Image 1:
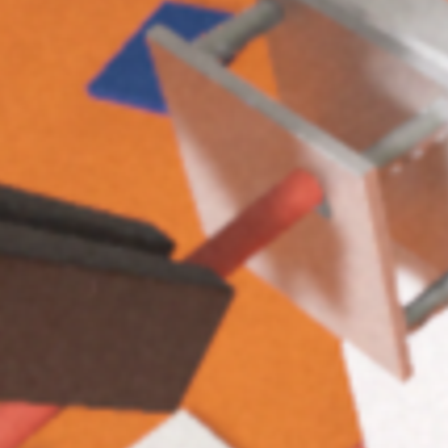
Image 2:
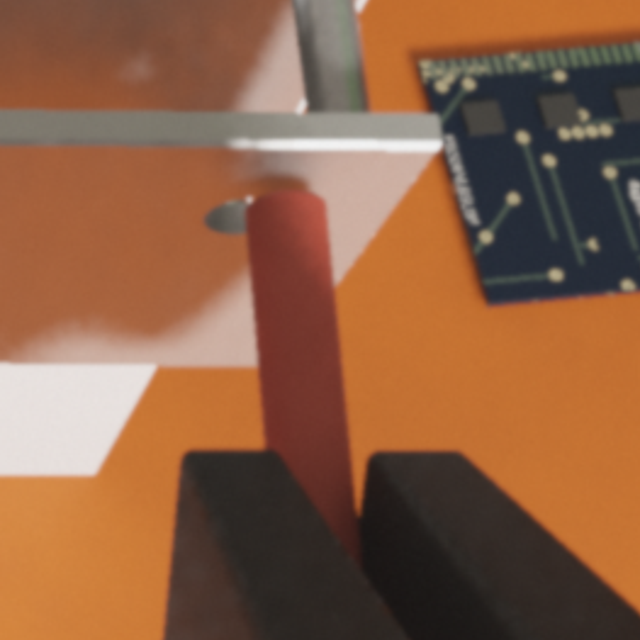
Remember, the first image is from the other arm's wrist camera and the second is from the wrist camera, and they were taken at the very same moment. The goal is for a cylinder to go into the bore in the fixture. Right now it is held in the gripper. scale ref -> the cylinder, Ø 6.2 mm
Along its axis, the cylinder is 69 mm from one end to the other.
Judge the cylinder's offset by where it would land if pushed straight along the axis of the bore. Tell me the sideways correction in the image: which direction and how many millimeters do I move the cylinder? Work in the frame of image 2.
Left, 3.3 mm
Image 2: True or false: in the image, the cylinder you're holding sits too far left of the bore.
False
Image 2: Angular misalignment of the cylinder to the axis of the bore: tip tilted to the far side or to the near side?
near side
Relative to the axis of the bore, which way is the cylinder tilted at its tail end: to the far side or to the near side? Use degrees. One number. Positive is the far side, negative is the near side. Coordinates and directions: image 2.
+5.0
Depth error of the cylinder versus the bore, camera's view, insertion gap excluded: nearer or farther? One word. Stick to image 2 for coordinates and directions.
nearer
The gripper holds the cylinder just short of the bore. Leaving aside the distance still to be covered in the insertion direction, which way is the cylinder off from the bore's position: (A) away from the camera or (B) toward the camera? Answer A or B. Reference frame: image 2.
B
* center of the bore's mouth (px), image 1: [318, 200]
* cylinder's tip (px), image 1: [310, 183]
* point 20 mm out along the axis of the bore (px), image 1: [213, 274]
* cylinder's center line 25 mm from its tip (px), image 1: [179, 288]
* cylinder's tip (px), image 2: [284, 202]
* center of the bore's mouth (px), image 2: [243, 216]
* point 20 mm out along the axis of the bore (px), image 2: [269, 445]
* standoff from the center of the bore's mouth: 1.6 mm
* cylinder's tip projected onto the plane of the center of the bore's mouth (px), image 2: [282, 184]
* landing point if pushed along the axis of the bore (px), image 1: [319, 177]
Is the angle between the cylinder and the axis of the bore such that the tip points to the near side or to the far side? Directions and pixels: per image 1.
near side
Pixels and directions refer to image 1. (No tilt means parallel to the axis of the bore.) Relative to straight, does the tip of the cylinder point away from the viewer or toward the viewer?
toward
